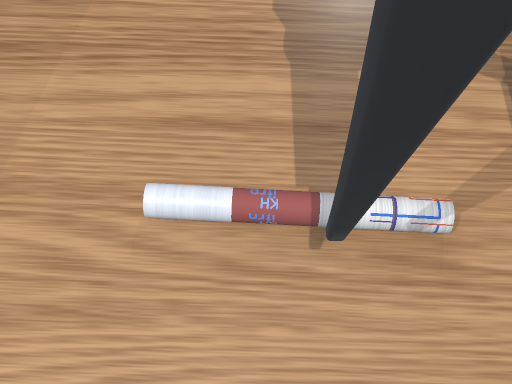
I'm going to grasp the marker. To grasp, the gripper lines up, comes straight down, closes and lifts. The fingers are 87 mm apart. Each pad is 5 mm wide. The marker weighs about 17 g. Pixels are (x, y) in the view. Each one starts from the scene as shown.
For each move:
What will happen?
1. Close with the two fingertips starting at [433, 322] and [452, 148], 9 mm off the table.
It's held firmly, and lifts cleanly.
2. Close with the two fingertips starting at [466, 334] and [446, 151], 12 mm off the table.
A finger catches its edge, and pushes it aside.
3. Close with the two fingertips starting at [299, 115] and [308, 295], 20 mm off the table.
The fingers miss it, and close on air.
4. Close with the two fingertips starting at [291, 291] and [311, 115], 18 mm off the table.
The fingers miss it, and close on air.
